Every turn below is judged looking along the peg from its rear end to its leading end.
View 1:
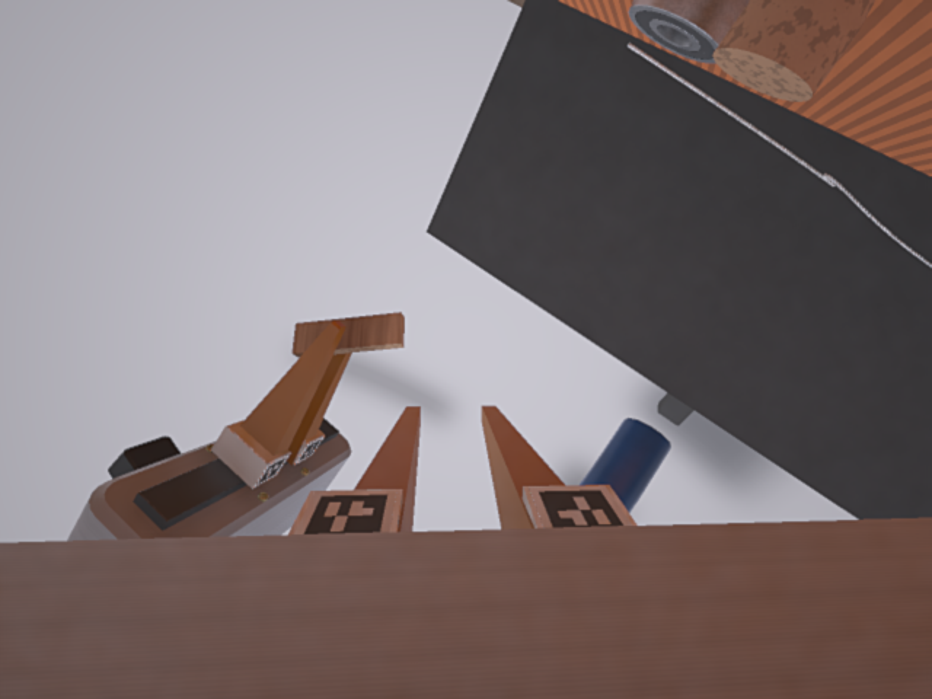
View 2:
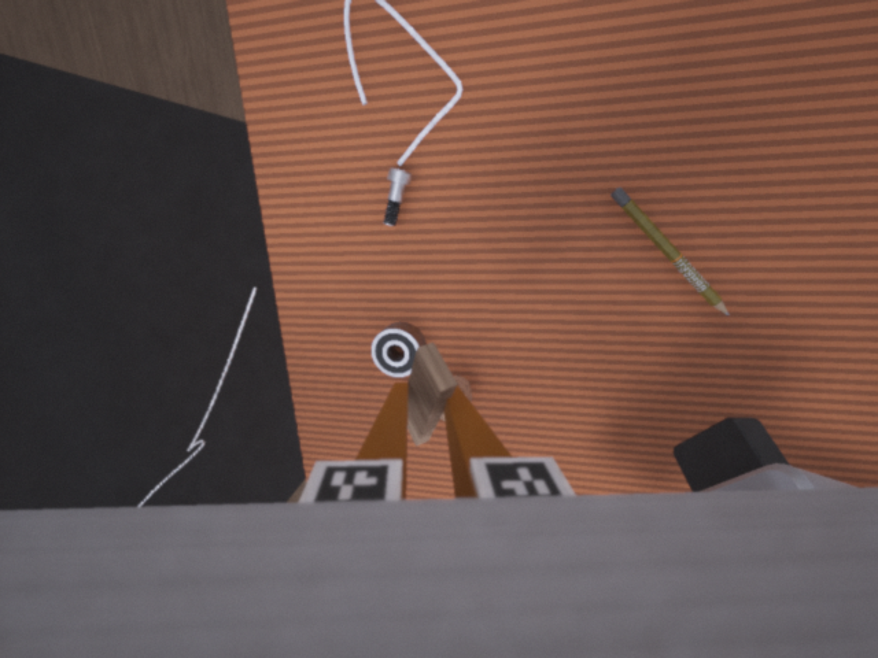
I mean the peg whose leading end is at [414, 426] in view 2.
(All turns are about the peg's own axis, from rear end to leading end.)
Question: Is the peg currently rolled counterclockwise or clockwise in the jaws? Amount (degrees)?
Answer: 25.7° counterclockwise
